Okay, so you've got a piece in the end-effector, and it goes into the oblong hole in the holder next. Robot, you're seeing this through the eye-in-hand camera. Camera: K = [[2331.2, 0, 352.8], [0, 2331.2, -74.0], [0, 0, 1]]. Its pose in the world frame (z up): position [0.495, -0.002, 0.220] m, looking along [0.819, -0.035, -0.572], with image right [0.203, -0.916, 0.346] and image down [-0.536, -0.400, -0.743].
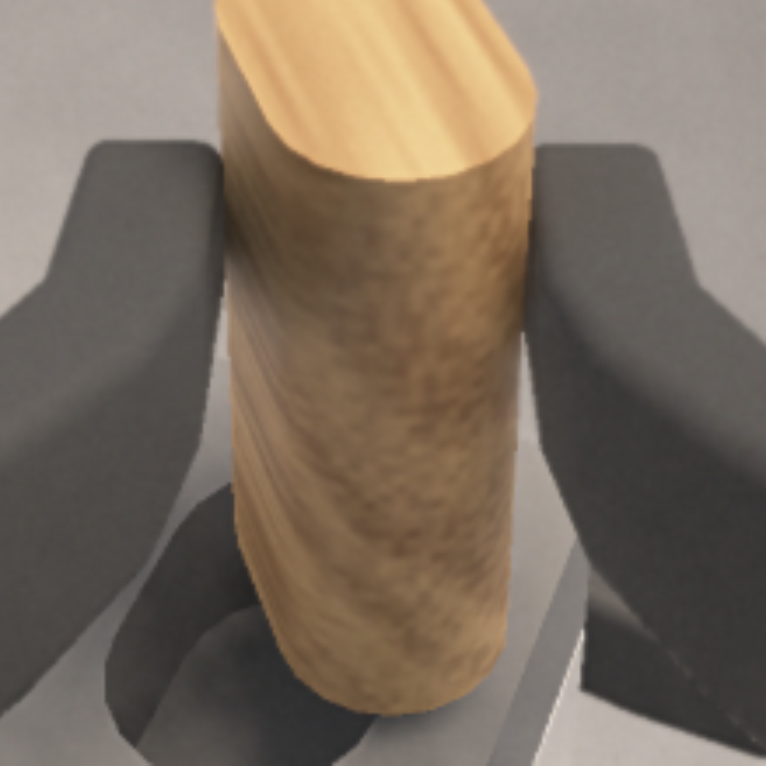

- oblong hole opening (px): (273, 618)
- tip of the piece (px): (367, 567)
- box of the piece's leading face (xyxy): [235, 439, 506, 712]
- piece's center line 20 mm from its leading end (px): (369, 305)
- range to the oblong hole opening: 13.9 cm
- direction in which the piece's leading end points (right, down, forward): [0.00, 0.84, 0.55]
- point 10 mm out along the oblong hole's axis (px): (269, 494)
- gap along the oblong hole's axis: 2.5 mm
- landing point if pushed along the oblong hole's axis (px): (367, 596)
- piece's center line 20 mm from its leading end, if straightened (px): (369, 305)
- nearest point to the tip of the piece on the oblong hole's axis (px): (272, 588)

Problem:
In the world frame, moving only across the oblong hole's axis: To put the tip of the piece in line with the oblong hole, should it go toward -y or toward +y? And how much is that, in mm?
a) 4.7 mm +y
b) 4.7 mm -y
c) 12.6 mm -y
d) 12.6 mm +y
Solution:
a

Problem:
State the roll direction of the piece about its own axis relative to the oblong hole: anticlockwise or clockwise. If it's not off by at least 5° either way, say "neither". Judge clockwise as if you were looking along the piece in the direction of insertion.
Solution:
anticlockwise

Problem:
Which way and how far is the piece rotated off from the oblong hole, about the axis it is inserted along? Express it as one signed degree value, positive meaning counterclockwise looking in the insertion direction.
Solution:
+40°

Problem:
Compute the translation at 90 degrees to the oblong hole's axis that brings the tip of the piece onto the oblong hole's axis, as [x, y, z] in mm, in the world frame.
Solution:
[-2.6, 4.7, -1.8]

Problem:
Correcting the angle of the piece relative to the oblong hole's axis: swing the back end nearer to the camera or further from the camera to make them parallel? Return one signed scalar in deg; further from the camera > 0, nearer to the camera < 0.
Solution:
0

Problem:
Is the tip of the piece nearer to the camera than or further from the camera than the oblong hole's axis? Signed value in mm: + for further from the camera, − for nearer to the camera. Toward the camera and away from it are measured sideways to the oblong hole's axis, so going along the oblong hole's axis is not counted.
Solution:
1.4

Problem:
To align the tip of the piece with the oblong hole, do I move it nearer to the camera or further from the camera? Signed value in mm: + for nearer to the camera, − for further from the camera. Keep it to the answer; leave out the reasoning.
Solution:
1.4

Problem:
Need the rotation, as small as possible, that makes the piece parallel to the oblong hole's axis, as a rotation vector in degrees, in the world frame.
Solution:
[0, 0, 0]

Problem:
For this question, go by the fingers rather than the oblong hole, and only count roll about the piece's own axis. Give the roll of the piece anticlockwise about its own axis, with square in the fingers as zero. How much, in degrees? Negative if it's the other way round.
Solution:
20

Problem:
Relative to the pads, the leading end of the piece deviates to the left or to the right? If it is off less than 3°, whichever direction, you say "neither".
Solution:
neither
